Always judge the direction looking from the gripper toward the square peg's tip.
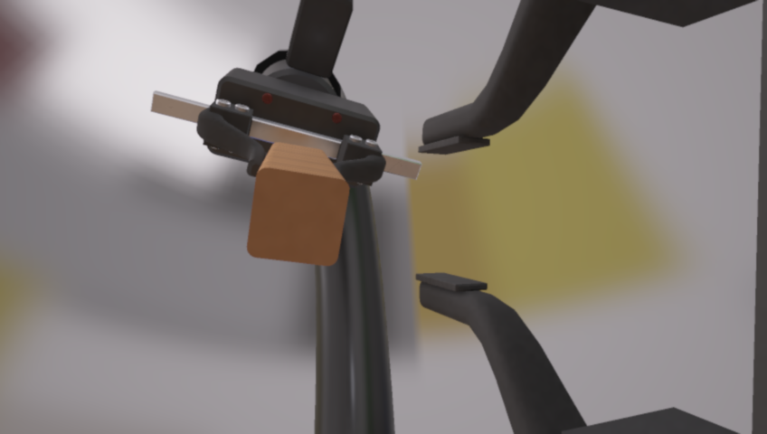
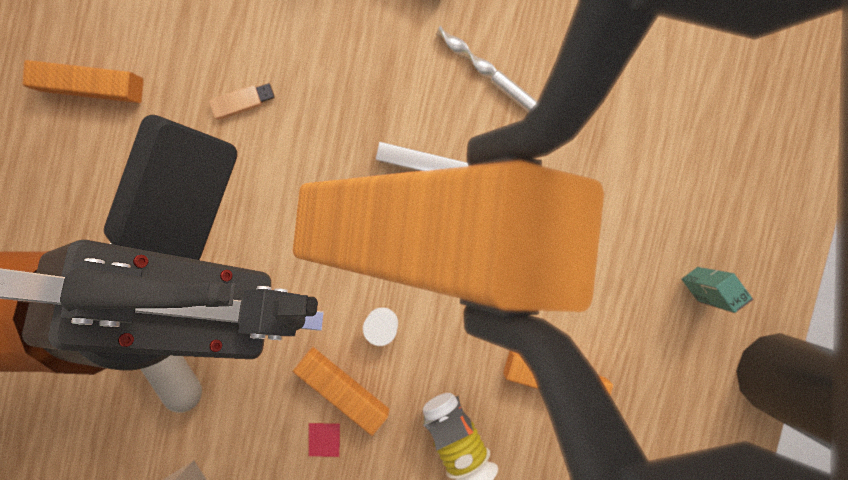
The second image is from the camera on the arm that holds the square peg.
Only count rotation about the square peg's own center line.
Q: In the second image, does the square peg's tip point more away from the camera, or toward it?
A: away

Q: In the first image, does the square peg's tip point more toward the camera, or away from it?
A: toward

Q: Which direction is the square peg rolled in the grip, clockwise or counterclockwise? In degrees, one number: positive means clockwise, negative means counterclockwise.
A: 5
